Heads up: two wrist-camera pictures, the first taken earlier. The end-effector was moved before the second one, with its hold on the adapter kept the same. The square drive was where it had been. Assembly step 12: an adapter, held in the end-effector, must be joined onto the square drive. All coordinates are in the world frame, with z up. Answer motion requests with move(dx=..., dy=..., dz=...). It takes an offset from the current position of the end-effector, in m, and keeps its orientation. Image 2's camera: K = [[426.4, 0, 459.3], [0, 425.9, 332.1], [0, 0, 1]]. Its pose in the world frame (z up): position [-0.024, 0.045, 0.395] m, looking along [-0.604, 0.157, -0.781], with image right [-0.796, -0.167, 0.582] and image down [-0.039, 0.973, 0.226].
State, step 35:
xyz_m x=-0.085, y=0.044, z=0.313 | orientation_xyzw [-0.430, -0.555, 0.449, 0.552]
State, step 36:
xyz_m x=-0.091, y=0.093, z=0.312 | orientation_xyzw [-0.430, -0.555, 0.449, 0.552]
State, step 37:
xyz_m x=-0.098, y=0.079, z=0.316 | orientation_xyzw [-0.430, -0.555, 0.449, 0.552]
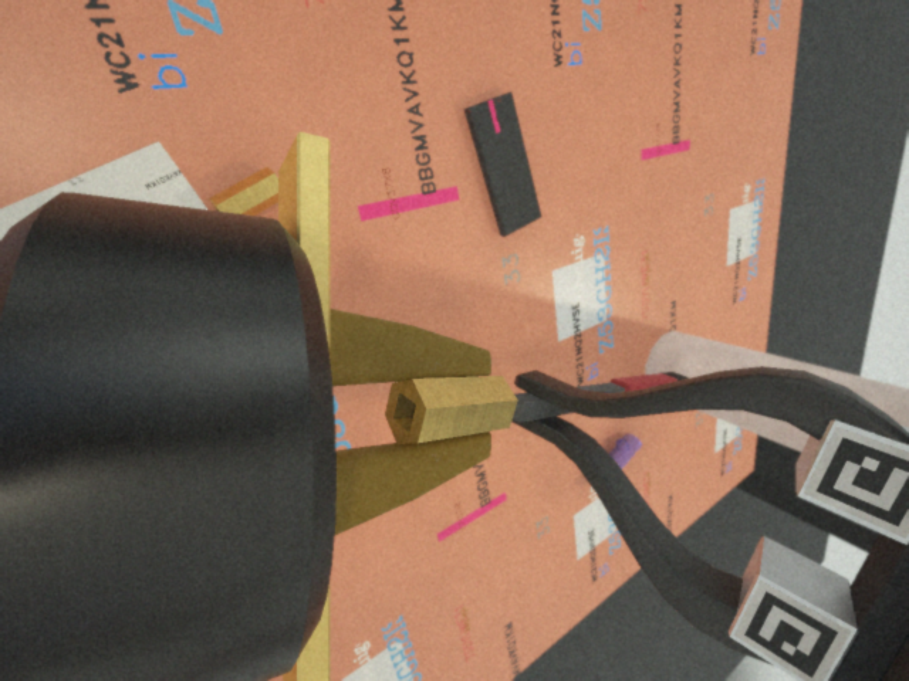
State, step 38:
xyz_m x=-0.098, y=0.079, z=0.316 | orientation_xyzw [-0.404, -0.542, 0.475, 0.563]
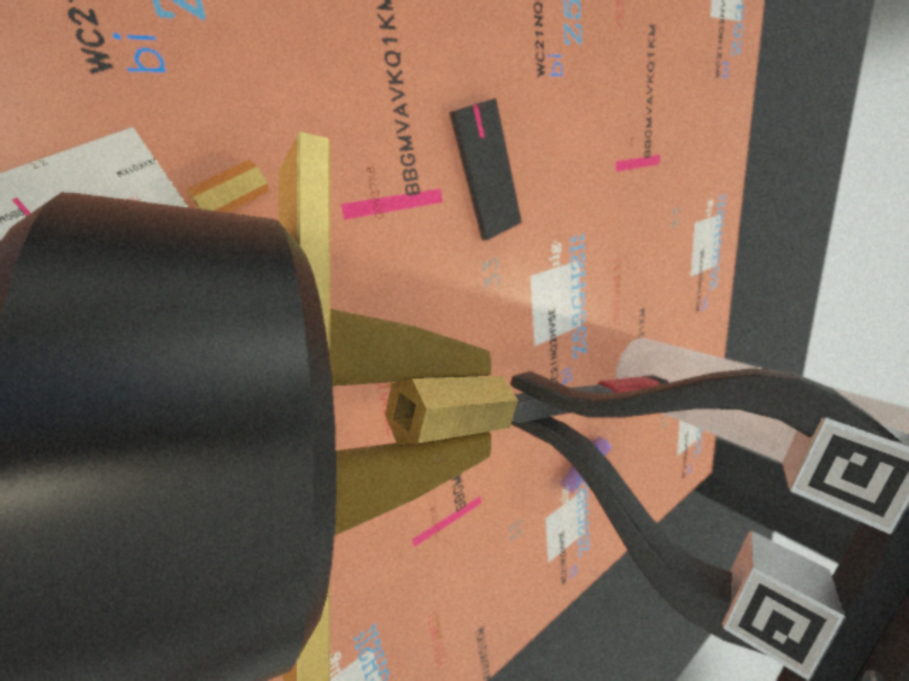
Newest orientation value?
[-0.404, -0.542, 0.475, 0.563]

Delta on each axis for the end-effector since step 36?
x=-0.007, y=-0.014, z=0.004
